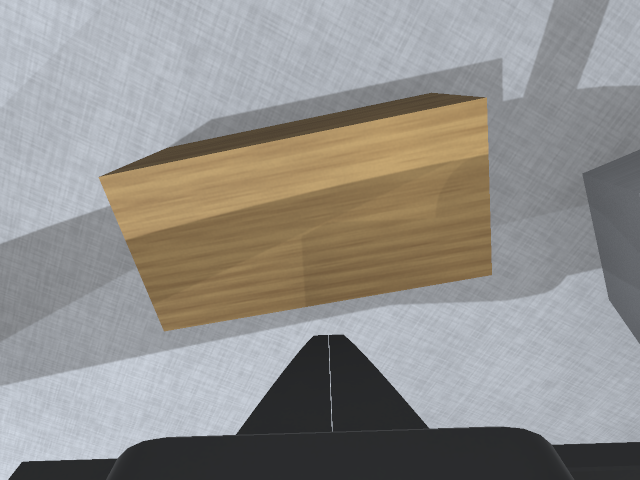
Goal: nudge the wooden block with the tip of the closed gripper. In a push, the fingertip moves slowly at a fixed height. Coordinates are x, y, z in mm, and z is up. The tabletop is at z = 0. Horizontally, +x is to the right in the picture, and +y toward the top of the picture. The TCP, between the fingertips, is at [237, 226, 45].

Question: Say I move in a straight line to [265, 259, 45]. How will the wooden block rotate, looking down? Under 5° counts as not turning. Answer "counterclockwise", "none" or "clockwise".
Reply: counterclockwise
